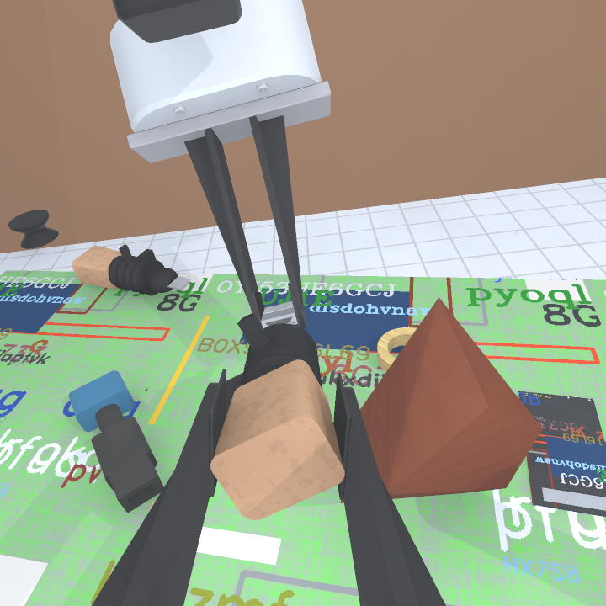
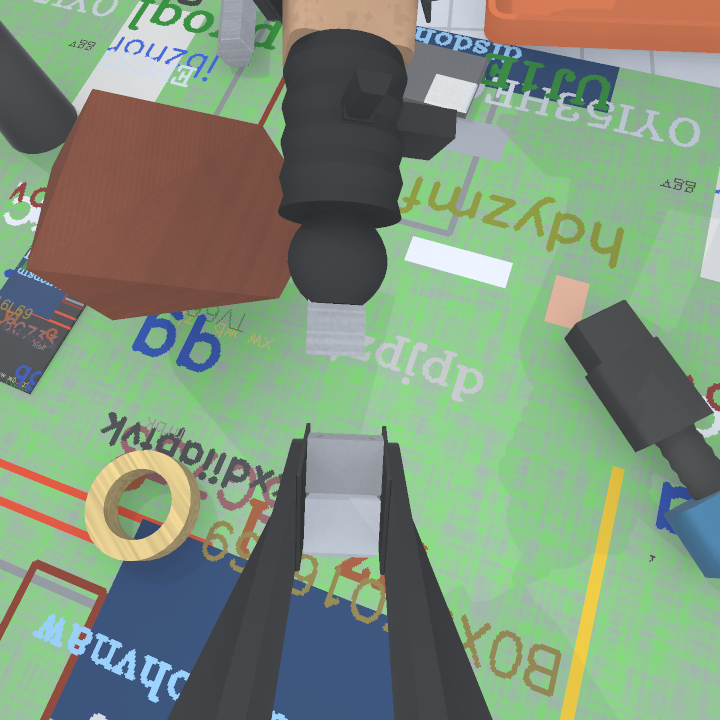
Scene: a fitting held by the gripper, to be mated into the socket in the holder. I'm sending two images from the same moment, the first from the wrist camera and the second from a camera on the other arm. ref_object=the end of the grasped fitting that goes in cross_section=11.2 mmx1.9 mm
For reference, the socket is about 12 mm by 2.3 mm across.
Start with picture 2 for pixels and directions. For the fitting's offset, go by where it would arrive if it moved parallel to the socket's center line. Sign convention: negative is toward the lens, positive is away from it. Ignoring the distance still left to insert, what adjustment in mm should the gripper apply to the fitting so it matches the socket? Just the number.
1.4

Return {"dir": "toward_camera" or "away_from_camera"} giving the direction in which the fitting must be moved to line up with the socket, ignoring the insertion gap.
{"dir": "away_from_camera"}

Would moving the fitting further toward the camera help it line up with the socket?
No

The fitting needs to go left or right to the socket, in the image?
Right

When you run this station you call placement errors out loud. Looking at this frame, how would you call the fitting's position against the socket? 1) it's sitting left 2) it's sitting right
1

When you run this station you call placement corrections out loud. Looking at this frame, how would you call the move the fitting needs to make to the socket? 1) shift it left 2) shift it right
2

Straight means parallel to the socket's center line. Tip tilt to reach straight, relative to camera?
3.9° away from the camera.
